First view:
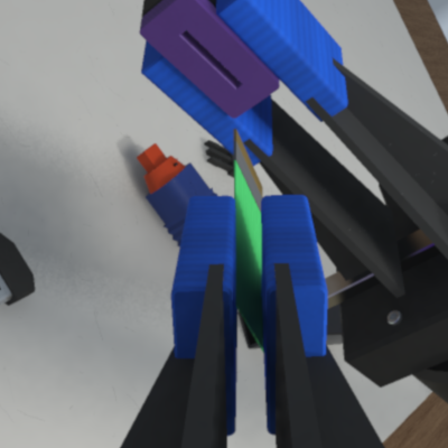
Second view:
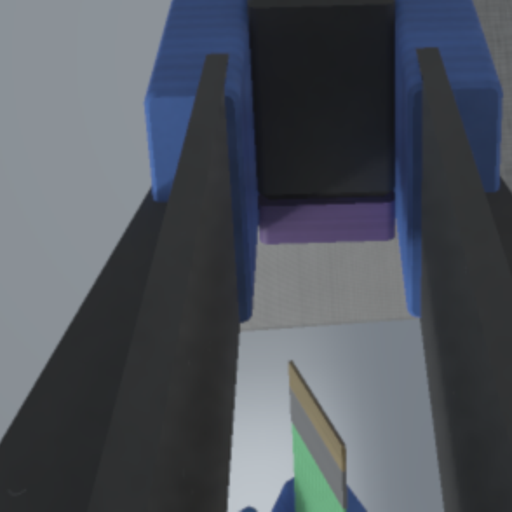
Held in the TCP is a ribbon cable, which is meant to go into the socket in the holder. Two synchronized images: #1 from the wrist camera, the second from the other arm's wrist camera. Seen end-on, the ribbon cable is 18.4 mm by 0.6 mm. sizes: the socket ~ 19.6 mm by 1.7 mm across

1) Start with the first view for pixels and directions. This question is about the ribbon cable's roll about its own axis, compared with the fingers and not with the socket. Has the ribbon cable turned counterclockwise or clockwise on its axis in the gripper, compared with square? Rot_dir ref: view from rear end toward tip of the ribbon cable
counterclockwise
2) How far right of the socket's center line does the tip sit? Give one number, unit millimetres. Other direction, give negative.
9
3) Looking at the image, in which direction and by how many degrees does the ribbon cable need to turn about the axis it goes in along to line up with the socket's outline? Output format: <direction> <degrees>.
counterclockwise 22
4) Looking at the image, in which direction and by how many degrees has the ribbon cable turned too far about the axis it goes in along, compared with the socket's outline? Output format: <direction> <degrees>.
clockwise 22
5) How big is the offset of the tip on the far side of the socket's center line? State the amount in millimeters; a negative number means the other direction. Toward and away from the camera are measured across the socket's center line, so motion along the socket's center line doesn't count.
6
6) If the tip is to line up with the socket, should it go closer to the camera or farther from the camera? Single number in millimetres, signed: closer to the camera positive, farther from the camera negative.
6
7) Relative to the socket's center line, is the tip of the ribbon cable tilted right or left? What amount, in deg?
0°
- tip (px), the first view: (248, 159)
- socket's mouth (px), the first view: (212, 60)
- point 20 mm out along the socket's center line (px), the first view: (210, 114)
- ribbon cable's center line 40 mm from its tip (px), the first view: (250, 300)
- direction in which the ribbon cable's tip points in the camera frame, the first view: [-0.02, -0.78, 0.62]
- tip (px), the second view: (315, 400)
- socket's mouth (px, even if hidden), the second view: (325, 172)
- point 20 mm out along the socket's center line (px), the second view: (329, 304)
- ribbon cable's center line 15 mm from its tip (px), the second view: (318, 491)
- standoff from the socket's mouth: 28 mm
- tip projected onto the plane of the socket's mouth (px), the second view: (309, 215)
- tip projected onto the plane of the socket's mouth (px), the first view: (247, 83)
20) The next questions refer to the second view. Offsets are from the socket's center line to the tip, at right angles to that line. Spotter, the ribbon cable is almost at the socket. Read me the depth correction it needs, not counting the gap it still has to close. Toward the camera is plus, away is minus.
-11 mm
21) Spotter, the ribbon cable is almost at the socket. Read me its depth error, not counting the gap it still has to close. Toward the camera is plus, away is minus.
+11 mm
